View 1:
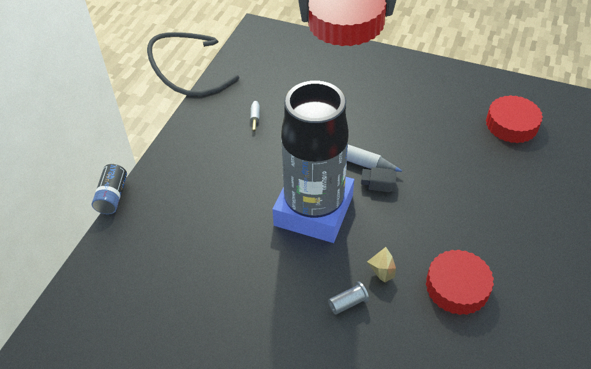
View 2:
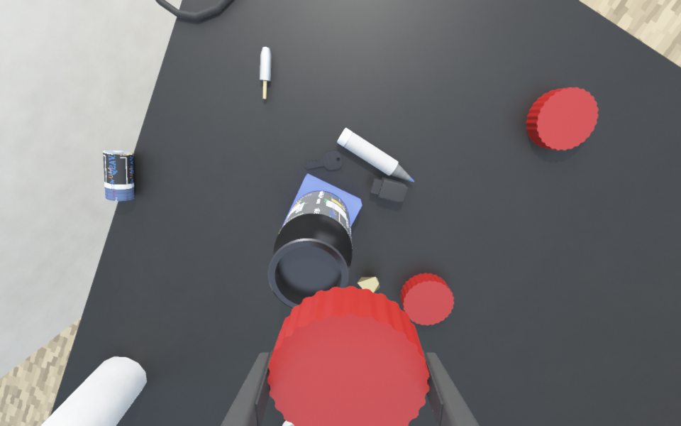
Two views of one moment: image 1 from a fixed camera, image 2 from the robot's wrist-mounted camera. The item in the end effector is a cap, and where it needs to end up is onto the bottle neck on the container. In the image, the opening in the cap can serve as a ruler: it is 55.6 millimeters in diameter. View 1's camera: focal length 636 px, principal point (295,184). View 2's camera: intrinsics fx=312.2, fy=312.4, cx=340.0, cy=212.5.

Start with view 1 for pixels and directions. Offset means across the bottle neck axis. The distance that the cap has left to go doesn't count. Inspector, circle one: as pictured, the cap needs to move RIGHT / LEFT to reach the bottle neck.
Left

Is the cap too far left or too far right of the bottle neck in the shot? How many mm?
Right, 24 mm

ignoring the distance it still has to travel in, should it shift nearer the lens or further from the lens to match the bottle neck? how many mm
nearer the lens, 10 mm

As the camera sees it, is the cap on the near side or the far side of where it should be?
the far side

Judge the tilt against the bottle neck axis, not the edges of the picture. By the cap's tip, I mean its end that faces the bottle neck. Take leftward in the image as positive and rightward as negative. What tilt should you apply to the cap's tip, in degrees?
2°

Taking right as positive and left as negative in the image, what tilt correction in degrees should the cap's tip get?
-2°
